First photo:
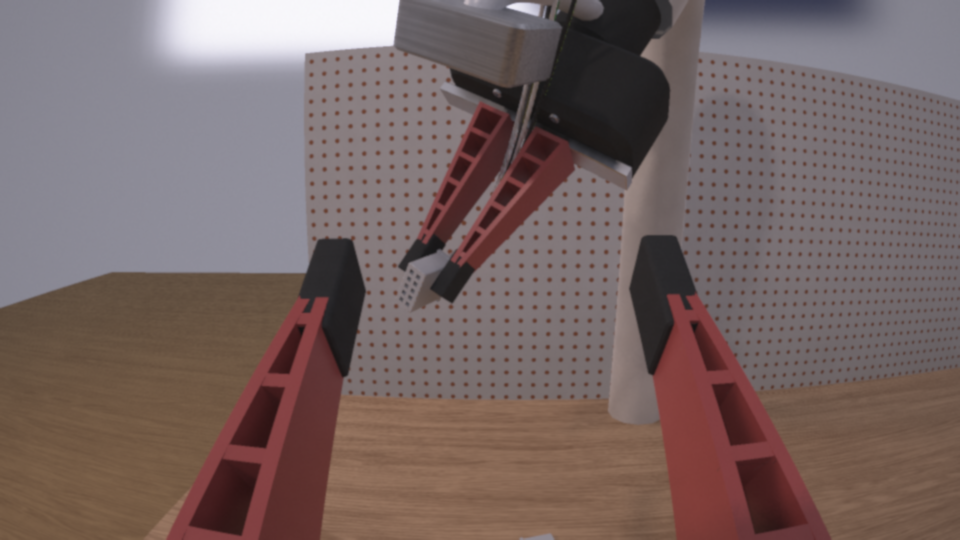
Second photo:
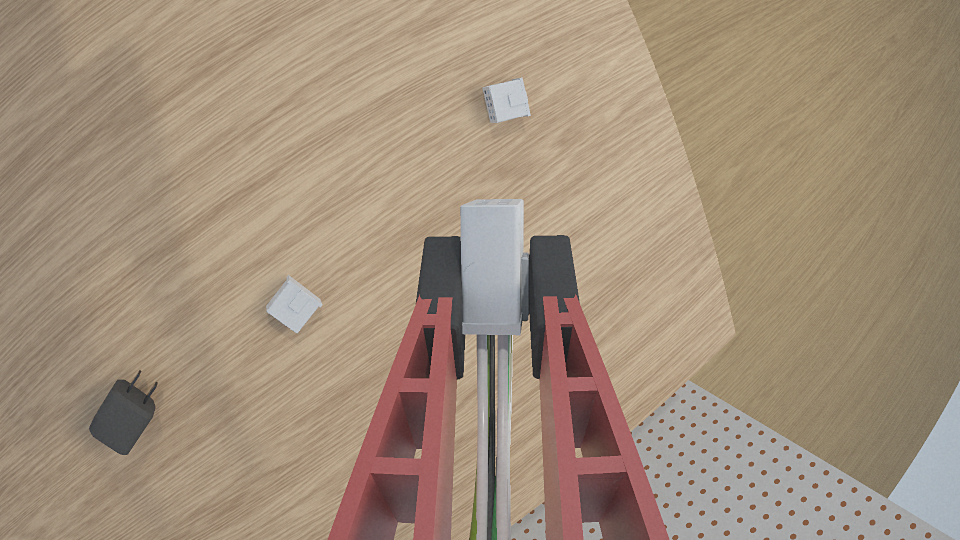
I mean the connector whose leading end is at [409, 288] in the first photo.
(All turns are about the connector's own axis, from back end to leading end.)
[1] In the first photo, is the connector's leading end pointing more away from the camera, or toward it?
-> Toward
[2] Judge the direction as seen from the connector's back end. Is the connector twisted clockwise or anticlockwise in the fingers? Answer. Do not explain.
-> Anticlockwise
